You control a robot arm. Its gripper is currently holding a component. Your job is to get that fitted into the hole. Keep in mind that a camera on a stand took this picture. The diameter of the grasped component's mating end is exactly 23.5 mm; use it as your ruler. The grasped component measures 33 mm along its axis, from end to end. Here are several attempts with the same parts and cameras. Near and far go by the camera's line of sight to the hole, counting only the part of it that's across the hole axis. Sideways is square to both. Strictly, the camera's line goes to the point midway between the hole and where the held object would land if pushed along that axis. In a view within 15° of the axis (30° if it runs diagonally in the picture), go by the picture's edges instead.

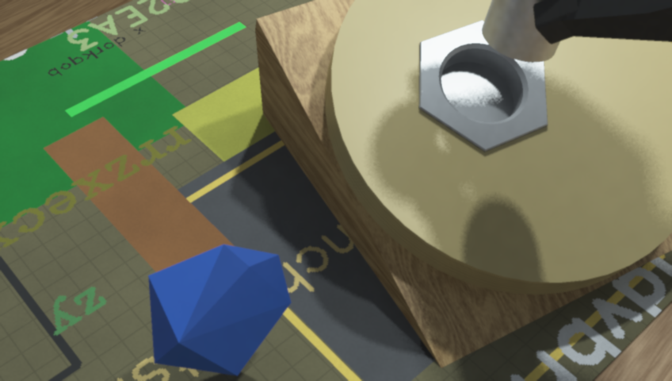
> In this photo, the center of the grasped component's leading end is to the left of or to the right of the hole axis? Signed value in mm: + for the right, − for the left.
2
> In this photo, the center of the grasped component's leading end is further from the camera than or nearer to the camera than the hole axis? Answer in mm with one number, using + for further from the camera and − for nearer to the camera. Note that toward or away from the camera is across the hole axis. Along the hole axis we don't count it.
-2
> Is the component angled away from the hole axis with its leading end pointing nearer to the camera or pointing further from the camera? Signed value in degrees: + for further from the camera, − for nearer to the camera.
-19
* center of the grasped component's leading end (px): (518, 39)
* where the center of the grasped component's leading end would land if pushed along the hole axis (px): (485, 89)

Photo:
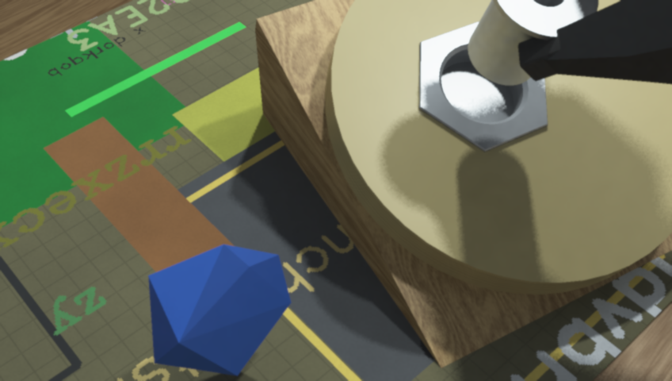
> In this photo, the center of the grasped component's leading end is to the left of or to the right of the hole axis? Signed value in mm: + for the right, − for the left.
0
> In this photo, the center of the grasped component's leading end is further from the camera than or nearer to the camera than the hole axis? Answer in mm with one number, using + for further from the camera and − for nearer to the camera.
0
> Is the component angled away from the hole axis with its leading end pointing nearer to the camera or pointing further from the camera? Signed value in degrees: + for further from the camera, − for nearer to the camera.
0
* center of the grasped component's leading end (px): (503, 53)
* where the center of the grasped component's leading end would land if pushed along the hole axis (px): (483, 82)
